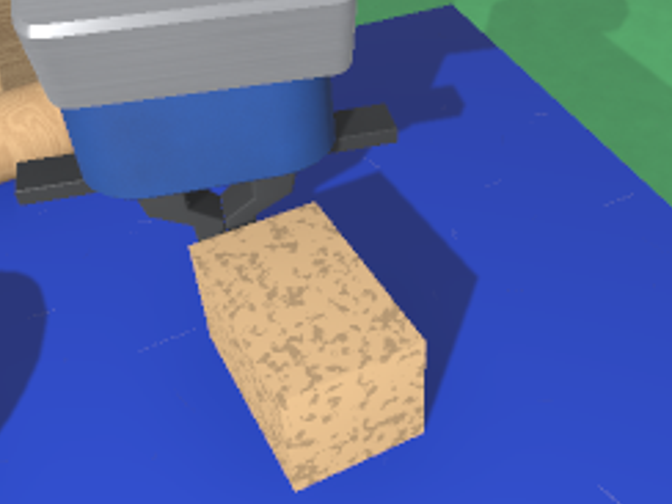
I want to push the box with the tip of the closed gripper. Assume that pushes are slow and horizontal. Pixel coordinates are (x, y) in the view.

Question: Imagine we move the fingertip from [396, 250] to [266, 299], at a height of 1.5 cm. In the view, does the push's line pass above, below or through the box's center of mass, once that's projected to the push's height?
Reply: Above it

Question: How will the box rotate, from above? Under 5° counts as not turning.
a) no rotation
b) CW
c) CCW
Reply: c
